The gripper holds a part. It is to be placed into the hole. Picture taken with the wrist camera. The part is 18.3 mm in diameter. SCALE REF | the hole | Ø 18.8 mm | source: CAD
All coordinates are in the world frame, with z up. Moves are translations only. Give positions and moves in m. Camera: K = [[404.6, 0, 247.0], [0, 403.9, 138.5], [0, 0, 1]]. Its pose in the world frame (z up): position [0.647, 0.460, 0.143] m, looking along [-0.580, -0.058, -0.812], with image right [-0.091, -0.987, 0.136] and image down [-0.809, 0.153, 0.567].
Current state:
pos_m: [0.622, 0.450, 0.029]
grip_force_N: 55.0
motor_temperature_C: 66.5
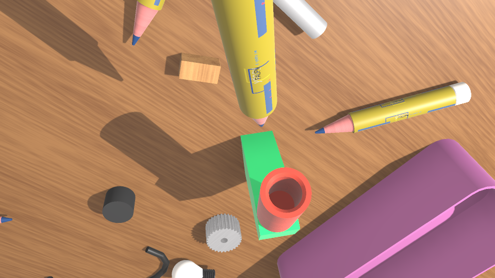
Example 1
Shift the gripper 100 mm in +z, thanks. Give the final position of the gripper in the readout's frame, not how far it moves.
[0.622, 0.450, 0.129]
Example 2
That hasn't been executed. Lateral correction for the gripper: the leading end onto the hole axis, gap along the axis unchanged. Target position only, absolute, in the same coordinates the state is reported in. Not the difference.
[0.601, 0.442, 0.058]
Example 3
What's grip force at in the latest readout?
55.0 N
